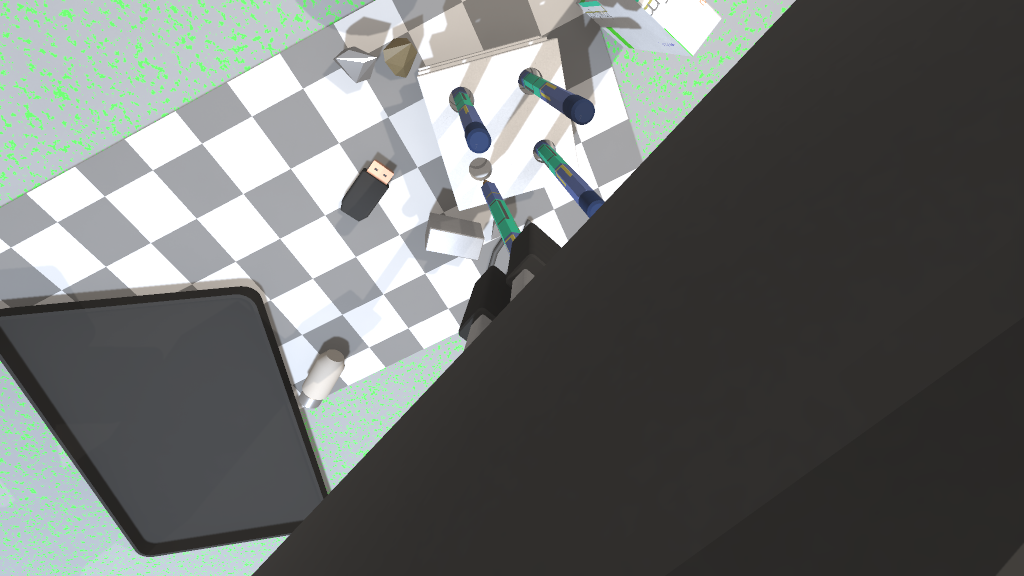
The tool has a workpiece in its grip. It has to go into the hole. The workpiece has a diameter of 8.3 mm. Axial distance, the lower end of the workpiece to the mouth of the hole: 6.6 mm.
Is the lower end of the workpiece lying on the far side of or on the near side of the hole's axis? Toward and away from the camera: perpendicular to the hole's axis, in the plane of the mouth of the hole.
far side
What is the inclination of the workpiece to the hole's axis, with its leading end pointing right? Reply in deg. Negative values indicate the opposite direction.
-2
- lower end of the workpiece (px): (484, 180)
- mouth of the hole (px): (480, 169)
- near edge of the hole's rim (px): (476, 158)
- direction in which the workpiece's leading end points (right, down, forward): [-0.19, -0.48, 0.86]
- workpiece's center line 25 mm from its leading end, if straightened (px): (489, 194)
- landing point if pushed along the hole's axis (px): (483, 176)
